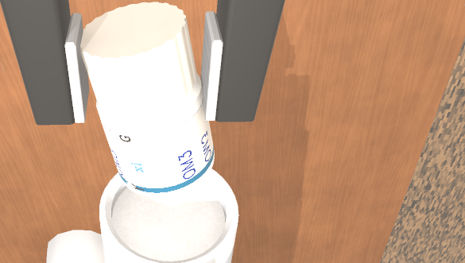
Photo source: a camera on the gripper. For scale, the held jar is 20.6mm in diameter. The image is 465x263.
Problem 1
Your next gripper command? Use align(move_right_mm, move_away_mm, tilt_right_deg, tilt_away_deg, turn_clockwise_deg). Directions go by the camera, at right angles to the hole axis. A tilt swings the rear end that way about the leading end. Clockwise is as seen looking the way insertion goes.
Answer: align(0.4, -4.1, 12, -3, 0)
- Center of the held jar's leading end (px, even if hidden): (167, 166)
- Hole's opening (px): (168, 205)
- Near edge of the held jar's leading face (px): (166, 196)
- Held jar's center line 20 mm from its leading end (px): (148, 91)
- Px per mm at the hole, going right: 4.6
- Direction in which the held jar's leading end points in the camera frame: [0.21, 0.82, 0.54]

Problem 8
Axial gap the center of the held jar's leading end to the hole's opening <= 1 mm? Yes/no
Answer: No
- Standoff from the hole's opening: 7.8 mm
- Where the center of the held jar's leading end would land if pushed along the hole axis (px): (167, 190)
